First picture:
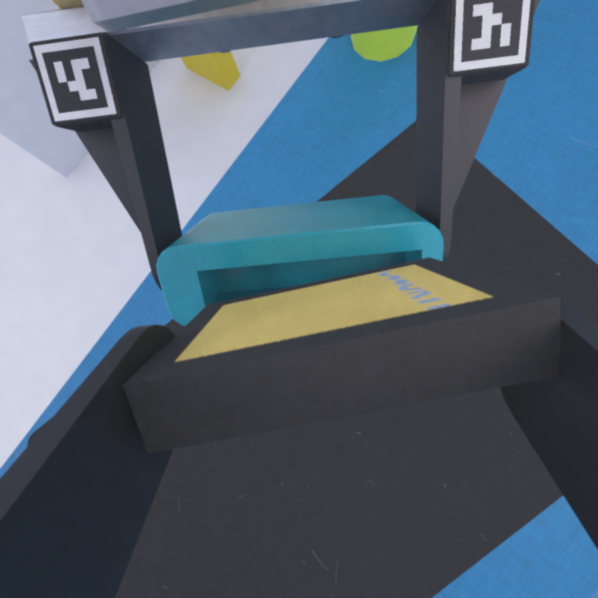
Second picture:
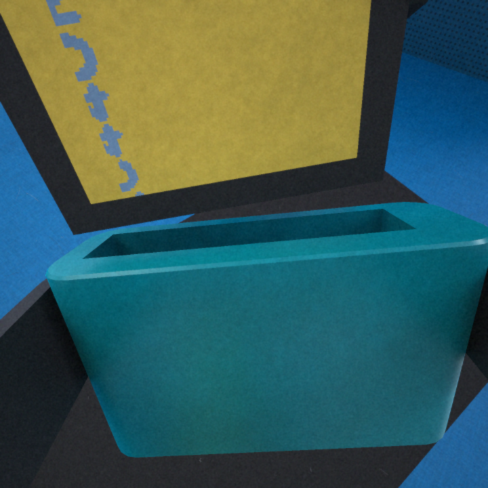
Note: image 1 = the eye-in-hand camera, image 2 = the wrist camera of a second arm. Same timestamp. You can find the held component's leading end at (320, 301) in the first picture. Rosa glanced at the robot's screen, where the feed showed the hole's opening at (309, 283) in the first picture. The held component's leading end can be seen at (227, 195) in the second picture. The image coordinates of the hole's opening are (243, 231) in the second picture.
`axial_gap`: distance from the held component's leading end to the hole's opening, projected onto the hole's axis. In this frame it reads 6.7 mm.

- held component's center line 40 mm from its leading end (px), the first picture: (337, 369)
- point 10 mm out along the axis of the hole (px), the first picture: (310, 299)
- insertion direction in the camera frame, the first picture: [0.02, -0.43, 0.90]
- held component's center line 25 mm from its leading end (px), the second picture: (199, 33)
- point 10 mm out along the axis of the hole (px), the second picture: (237, 179)
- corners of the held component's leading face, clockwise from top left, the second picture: (92, 209), (356, 163), (383, 180), (73, 235)
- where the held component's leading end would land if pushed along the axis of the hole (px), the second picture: (231, 229)
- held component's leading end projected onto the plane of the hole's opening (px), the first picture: (319, 291)
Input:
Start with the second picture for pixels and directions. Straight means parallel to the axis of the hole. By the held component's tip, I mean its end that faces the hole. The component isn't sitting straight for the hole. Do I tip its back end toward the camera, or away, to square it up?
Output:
Away
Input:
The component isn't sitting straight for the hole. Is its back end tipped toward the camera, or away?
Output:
Toward
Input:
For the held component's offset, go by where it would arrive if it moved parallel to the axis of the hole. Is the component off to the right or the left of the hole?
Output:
It's off to the left.
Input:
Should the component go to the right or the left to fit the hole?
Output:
It should go to the right.
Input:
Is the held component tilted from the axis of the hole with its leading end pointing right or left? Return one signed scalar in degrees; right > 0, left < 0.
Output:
2.5
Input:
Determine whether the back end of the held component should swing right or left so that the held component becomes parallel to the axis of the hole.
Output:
right
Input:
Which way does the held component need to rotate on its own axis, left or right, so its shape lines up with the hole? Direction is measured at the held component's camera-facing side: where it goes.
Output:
left
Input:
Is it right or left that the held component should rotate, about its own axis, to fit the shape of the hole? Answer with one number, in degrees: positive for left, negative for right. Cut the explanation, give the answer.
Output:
6.5
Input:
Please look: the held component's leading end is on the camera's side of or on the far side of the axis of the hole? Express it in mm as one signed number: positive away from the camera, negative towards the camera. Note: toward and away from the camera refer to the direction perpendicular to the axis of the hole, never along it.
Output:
2.5
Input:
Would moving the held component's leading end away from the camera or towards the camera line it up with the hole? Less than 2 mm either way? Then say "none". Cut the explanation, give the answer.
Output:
towards
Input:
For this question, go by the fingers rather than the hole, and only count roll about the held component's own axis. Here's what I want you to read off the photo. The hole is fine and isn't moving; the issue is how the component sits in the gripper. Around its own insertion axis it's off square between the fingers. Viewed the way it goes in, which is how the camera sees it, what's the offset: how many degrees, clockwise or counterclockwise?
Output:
6.4 degrees counterclockwise
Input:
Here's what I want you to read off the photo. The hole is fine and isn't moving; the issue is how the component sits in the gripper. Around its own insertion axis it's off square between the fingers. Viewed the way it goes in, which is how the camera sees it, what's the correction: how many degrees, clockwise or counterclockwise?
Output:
6.4 degrees clockwise
